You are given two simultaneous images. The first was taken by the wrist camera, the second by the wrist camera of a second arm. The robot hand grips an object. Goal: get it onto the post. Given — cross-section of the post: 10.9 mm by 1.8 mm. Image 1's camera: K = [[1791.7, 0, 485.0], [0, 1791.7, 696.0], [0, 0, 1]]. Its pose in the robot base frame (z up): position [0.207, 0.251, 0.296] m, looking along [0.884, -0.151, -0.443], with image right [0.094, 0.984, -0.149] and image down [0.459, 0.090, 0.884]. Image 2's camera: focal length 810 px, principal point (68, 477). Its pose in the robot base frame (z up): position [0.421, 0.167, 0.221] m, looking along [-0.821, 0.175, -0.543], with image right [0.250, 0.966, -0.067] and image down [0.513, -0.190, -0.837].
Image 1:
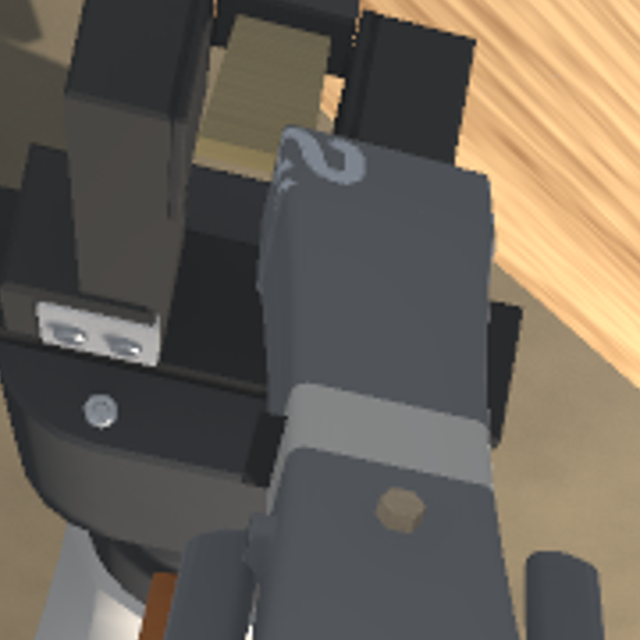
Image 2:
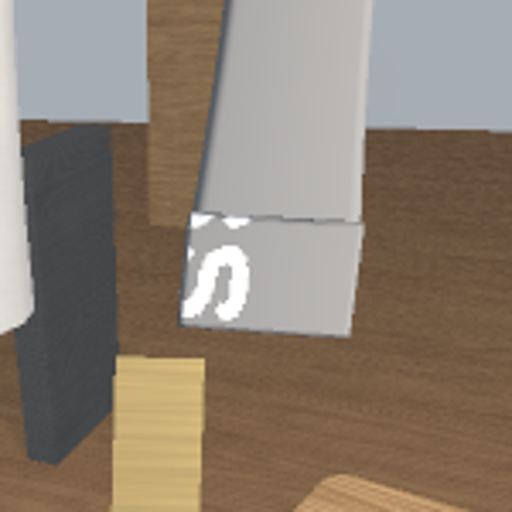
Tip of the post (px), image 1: (253, 159)
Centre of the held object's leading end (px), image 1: (375, 199)
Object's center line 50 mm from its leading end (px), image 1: (378, 516)
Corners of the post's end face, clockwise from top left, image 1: (197, 136), (311, 163), (307, 181), (194, 154)
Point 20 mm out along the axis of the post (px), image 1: (234, 235)
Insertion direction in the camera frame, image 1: [-0.03, -0.58, 0.82]
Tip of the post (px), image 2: (159, 358)
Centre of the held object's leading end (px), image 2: (258, 332)
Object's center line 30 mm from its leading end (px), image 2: (287, 70)
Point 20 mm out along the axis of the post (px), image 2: (164, 194)
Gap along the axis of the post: 0.003 m
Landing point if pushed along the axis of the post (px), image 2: (257, 360)
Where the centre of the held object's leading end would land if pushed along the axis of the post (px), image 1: (376, 186)
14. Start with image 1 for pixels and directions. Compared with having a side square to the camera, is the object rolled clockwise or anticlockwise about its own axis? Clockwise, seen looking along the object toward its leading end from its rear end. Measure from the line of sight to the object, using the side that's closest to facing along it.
Clockwise
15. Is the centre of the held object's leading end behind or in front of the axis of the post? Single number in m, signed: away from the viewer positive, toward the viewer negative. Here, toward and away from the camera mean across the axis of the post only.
0.000
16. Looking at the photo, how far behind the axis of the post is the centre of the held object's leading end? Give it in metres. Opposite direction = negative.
0.000
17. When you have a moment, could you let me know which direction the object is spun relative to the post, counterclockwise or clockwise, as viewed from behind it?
Clockwise
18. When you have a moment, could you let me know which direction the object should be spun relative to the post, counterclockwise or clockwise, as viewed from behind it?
Counterclockwise
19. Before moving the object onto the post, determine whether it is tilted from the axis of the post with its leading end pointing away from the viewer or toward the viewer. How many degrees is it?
Toward, 7.1 deg
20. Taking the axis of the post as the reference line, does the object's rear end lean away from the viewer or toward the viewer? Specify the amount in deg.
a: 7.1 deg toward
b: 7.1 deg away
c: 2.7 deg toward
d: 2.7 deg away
b
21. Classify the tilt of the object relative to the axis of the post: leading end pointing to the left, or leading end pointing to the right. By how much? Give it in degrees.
Left, 2.8 deg
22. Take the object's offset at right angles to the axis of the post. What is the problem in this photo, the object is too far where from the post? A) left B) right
B
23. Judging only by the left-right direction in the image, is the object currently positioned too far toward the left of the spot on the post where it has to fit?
No
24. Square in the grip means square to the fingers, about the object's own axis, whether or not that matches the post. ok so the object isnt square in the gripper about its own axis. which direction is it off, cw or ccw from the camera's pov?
cw
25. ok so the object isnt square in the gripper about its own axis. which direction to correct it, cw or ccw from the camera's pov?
ccw
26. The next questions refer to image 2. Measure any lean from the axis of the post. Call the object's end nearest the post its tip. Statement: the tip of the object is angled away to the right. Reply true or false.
false
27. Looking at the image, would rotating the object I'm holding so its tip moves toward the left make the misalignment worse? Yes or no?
Yes
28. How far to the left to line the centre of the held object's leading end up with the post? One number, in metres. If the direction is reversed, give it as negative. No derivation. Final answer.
0.012
